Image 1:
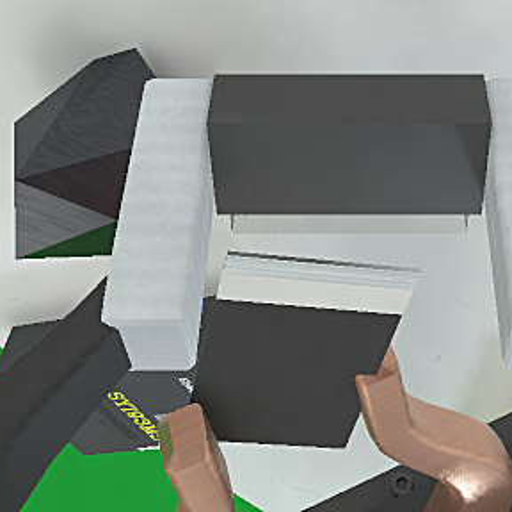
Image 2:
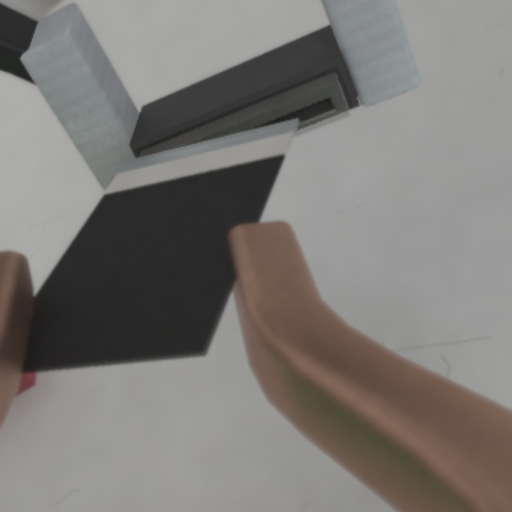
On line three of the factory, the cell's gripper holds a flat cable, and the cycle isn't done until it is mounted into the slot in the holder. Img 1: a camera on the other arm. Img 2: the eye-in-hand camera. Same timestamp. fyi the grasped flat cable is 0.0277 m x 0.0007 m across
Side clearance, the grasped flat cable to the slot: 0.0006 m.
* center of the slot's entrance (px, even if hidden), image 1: (349,216)
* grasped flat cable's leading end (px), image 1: (325,262)
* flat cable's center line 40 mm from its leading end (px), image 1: (273,415)
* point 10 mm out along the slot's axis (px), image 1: (349,261)
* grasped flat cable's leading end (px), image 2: (207,142)
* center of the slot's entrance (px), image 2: (239,141)
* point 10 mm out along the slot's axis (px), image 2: (237,169)
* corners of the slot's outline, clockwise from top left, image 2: (151,169), (330,98), (334,110), (156,180)
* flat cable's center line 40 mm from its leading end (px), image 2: (112,313)
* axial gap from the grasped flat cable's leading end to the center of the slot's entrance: 5 mm
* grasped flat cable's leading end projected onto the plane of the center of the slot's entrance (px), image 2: (209,129)
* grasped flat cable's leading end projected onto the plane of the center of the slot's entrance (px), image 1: (325,238)

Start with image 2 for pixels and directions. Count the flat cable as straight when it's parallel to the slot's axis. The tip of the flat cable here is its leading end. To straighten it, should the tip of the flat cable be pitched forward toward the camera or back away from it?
The tip should be pitched back away from the camera.

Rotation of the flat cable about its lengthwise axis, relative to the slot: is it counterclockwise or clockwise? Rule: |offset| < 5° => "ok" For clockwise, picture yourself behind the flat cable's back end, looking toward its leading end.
ok

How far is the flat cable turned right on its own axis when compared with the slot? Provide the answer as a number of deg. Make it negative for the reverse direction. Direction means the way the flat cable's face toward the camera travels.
3

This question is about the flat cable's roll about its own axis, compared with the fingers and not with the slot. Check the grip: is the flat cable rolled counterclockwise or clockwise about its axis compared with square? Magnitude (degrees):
counterclockwise, 18°

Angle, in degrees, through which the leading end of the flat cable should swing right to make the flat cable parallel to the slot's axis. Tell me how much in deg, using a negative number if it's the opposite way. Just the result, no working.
-11

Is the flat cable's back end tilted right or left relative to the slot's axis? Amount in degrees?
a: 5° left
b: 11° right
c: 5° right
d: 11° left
d

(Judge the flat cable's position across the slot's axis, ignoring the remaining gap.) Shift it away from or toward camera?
Away

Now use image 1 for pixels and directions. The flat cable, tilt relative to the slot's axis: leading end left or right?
right

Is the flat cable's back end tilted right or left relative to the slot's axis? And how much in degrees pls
left, 13°
